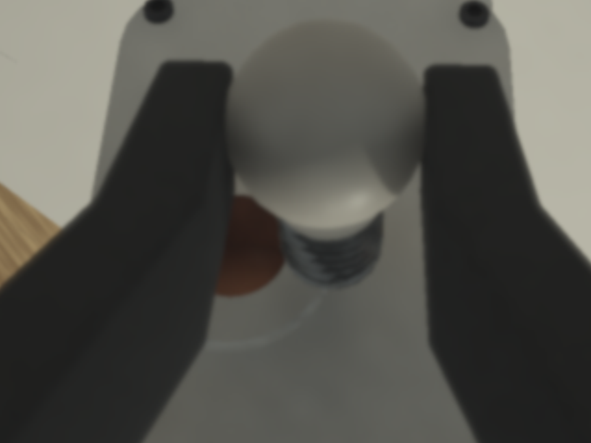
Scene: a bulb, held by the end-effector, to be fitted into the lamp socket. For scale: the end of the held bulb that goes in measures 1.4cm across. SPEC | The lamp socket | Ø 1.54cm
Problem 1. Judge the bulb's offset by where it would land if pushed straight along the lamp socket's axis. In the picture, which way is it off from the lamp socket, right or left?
right

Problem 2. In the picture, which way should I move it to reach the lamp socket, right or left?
left

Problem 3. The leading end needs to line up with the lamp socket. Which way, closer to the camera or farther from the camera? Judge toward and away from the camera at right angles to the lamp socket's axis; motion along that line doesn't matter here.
farther

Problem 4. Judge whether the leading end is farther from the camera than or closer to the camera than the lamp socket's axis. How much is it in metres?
0.005 m closer

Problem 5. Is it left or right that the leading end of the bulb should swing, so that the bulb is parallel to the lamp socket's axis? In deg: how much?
1 degree left

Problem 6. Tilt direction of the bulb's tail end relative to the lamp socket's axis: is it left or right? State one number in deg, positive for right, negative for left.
-1

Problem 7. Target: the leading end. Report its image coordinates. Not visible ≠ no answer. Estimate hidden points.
x=332, y=243

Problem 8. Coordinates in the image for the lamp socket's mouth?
x=234, y=244

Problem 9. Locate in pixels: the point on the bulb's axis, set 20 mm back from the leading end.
x=328, y=163

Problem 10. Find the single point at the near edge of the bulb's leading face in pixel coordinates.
x=337, y=290

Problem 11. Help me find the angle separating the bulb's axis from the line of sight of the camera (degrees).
28

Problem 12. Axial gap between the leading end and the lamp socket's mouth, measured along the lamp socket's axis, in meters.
0.007 m

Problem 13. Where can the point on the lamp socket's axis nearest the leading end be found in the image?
x=231, y=218

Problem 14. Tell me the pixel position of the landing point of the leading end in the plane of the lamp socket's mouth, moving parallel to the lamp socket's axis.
x=332, y=268

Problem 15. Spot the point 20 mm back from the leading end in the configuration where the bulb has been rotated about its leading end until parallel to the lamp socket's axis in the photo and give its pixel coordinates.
x=329, y=163

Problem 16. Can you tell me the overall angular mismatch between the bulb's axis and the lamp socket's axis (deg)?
1
